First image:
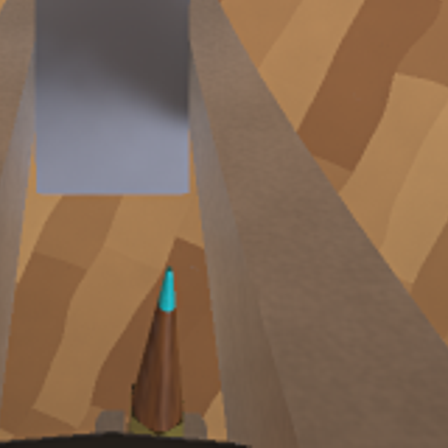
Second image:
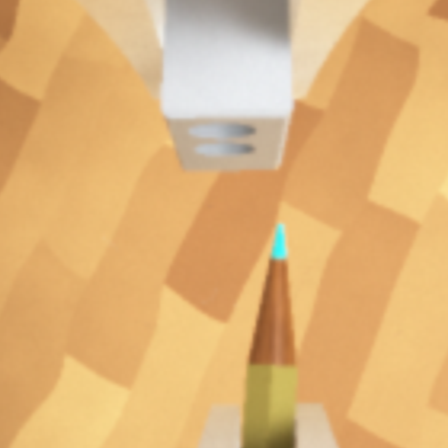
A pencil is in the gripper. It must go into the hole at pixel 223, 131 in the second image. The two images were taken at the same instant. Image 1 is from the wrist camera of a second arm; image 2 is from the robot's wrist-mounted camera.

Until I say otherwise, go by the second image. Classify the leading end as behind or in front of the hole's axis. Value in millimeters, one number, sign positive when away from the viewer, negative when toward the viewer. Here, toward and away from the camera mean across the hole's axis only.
-4.3
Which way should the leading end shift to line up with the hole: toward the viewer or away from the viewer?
away
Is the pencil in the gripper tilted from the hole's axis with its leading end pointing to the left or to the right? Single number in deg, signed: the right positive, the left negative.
5
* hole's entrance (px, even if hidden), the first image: (106, 141)
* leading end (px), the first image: (169, 269)
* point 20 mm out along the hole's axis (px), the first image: (106, 260)
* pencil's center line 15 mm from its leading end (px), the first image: (161, 360)
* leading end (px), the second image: (280, 224)
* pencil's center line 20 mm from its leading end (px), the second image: (272, 351)
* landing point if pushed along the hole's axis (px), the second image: (278, 124)
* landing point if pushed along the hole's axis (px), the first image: (169, 163)
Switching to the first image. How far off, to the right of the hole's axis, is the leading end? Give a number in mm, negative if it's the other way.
9.9
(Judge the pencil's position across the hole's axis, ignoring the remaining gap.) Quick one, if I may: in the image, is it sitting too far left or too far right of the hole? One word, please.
right
